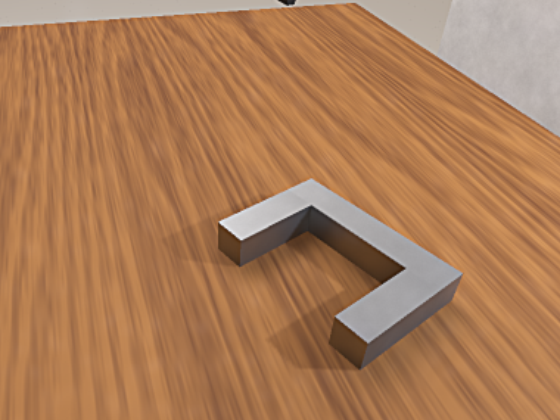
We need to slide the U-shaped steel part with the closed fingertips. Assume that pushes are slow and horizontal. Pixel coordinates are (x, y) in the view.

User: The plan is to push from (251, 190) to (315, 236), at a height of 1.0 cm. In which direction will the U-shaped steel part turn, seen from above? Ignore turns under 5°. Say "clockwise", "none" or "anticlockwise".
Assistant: none

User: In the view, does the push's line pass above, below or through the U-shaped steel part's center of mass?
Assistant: Through it

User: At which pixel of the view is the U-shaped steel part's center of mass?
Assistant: (342, 254)

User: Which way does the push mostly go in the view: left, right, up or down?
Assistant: right
